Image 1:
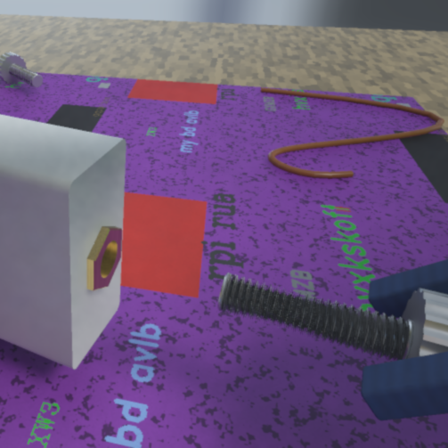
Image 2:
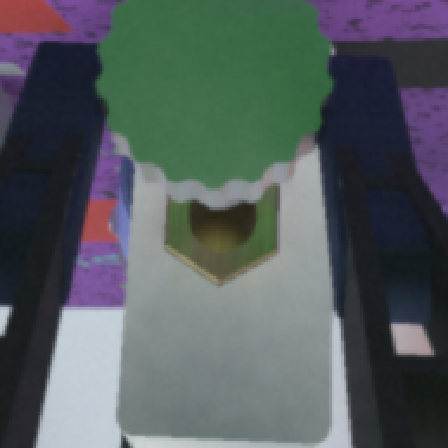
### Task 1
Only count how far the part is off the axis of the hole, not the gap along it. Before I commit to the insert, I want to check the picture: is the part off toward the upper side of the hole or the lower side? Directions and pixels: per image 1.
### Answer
It's off toward the upper side in the picture.

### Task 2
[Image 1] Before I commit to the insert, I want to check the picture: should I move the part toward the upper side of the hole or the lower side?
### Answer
Move it toward the lower side in the picture.

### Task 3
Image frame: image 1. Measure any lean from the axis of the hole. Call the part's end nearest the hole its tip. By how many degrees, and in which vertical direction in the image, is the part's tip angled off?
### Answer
2° down

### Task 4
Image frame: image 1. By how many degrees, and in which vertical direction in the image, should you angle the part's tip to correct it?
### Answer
2° up
